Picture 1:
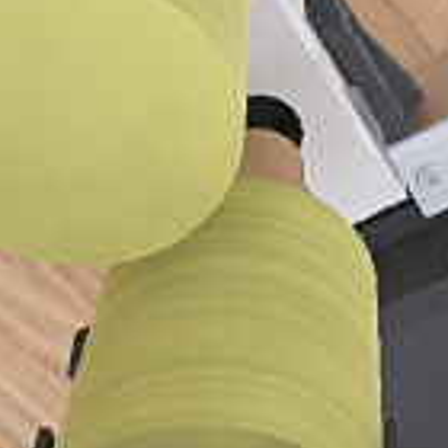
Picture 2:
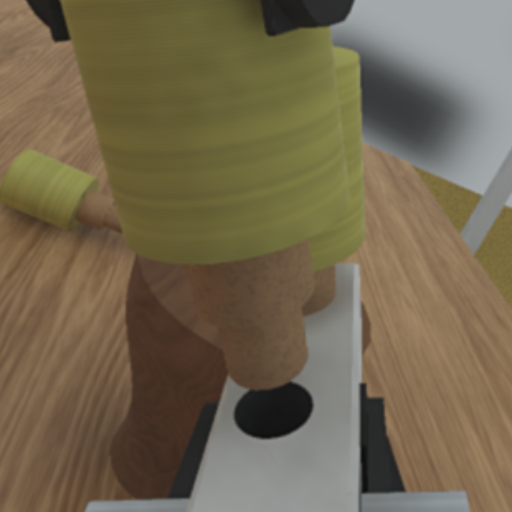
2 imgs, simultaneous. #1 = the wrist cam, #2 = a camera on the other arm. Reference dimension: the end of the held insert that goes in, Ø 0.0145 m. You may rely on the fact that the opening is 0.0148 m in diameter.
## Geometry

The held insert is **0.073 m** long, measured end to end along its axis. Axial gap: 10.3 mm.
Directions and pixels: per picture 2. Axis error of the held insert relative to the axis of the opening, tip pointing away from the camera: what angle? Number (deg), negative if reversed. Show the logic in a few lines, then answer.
Tip at (268, 363)
50 mm back along its center line: (218, 92)
If it were straight, that would be at (238, 91)
The difference has a component of 1.3 px farther from the camera
At about 1.5 px/mm, that's 1.3 / 1.5 = 0.9 mm
Its rear end leans asin(0.9 / 50) = 1° that way, so its tip points closer to the camera
So: -1

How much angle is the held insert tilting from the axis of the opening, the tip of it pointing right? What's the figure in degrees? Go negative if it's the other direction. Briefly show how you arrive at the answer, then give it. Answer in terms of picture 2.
Tip at (268, 363)
50 mm back along its center line: (218, 92)
If it were straight, that would be at (238, 91)
The difference has a component of 20.6 px left
At about 6.8 px/mm, that's 20.6 / 6.8 = 3.0 mm
Its rear end leans asin(3.0 / 50) = 3° that way, so its tip points right
So: 3

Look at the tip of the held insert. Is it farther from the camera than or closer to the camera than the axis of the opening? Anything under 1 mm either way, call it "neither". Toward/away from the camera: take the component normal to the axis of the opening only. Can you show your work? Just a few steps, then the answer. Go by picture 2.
Picture 2: tip at (268, 363), opening at (273, 408)
Picture 1: tip at (258, 166), opening at (259, 134)
Let g be the gap along the axis, d the offset away from picture 2's camera, and s the offset to the right in picture 2
s ≈ 0.0 mm
In picture 2 it looks 7.6 mm out along the axis: 0.74 g + 0.67 d = 7.6
In picture 1 it looks 5.1 mm out along the axis: 0.49 g - 0.64 d - 0.59 s = 5.1
Solving: g = 10.3 mm, d = -0.1 mm
So: neither
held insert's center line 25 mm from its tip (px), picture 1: (246, 264)
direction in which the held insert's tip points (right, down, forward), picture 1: [-0.01, -0.41, 0.91]
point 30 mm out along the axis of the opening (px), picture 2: (258, 267)
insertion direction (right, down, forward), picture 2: [0.03, 0.93, 0.35]
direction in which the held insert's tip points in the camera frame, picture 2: [0.10, 0.93, 0.35]
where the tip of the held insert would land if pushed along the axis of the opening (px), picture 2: (273, 408)
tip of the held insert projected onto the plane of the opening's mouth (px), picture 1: (259, 134)
